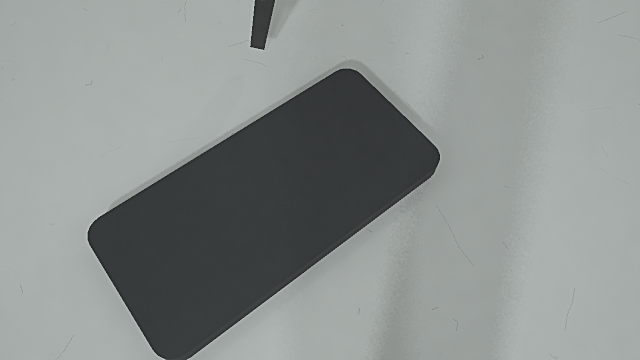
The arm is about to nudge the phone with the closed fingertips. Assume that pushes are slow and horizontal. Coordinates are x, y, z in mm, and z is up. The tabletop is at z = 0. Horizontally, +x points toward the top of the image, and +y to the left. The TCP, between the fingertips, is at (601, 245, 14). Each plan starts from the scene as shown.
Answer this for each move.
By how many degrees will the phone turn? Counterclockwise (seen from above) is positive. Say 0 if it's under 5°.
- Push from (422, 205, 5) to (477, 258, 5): -21
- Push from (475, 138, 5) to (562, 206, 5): 36
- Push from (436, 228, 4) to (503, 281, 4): -39
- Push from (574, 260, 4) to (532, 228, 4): -15
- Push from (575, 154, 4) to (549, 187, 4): 0
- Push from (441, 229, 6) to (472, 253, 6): -16
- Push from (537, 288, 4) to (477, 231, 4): 38
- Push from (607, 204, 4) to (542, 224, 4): -15
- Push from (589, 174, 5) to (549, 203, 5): 0
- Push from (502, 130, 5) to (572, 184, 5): 27
